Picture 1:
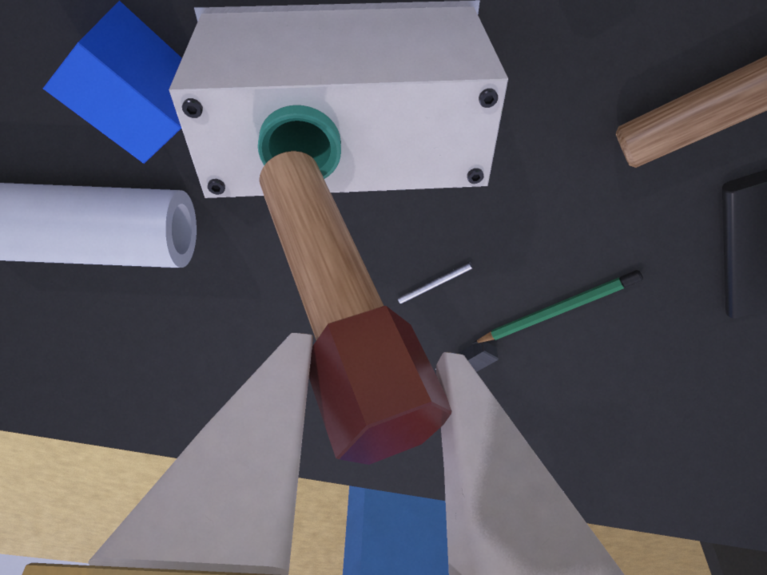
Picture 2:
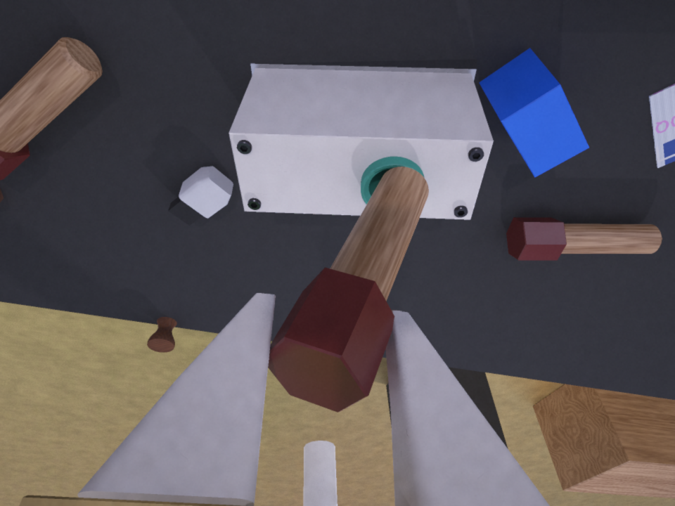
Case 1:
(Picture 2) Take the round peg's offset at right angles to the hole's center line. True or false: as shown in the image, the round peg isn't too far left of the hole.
True
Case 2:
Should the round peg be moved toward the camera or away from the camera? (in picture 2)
away from the camera
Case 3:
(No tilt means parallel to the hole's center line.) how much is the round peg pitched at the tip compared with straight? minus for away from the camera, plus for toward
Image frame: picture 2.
-8°
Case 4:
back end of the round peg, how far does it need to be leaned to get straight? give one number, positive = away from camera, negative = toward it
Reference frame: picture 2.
+8°
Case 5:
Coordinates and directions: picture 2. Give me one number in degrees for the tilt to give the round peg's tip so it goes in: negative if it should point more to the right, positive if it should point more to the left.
+17°
